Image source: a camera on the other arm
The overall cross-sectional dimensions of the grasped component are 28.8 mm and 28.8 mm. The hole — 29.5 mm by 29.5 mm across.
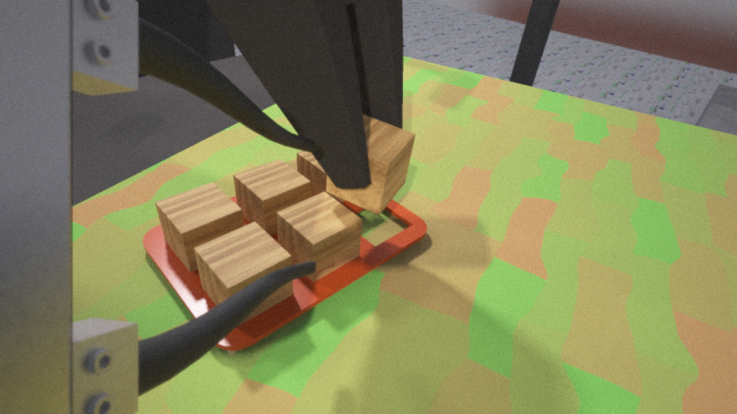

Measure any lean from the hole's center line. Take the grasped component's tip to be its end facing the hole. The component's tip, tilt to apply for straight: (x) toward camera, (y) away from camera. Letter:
x

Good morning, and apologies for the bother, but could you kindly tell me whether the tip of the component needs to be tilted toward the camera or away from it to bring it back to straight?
Toward

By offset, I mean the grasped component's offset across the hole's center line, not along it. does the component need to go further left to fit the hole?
no

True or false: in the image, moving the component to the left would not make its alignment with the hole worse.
False

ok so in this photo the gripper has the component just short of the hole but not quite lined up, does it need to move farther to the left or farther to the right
farther to the right

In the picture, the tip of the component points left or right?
left

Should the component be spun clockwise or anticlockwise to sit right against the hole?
clockwise

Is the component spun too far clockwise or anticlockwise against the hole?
anticlockwise

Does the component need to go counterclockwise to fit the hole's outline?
No

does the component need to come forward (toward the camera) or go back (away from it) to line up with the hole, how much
back, 12 mm

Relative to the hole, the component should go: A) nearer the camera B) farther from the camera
B
